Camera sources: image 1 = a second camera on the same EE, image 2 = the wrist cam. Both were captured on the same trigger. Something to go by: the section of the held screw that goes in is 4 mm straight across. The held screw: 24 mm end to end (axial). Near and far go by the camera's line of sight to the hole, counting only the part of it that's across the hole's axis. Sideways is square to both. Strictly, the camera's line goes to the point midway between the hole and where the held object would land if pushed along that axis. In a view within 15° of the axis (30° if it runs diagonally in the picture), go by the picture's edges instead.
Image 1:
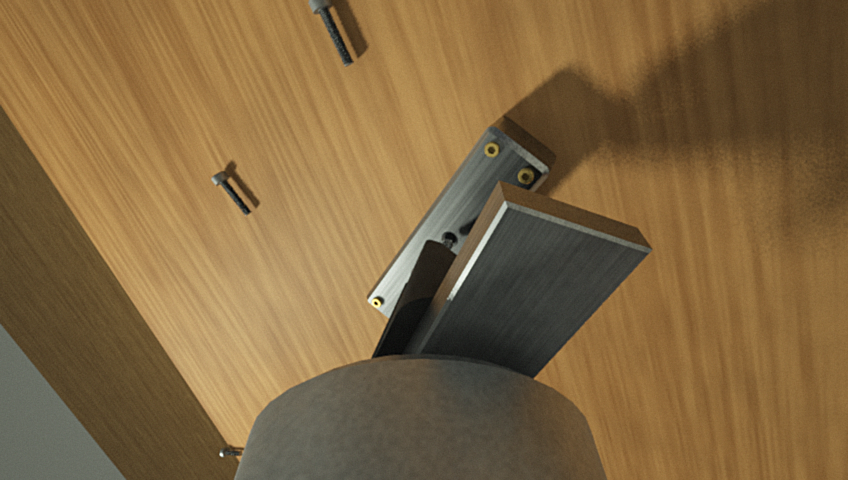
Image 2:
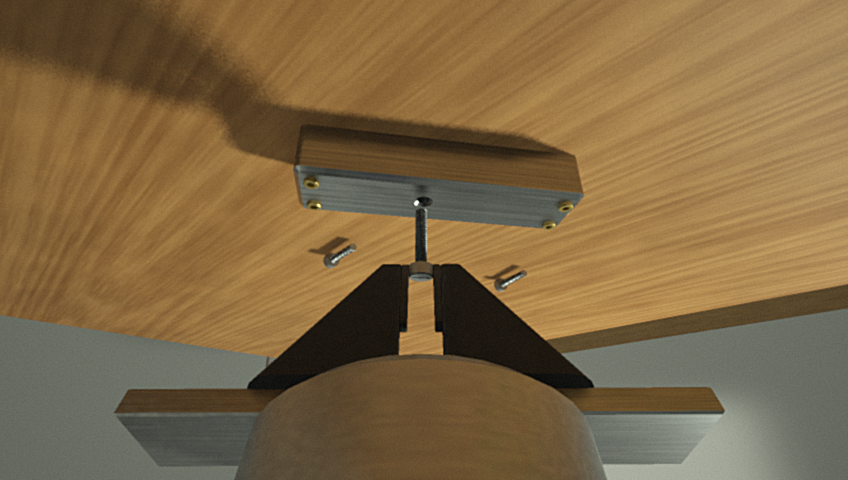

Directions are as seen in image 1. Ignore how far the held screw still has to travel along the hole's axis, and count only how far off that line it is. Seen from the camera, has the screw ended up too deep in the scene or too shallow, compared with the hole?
Too shallow
